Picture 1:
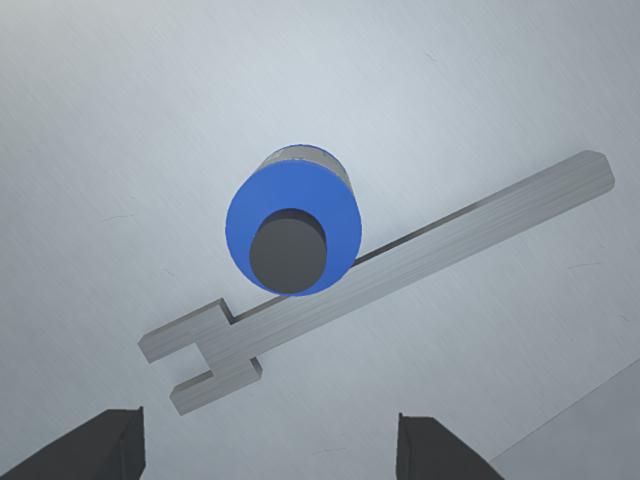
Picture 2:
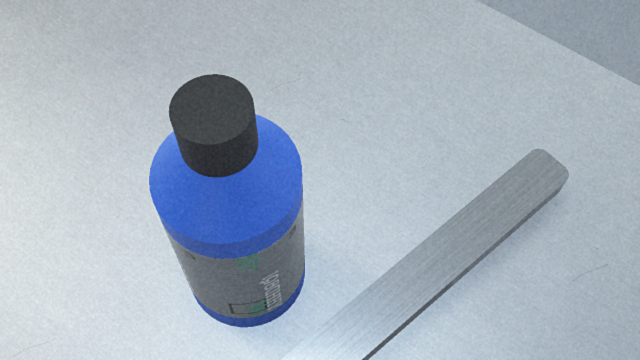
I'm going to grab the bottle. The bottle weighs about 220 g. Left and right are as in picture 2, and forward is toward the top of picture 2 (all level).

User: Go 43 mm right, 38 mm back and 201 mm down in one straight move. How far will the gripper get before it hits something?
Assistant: All the way
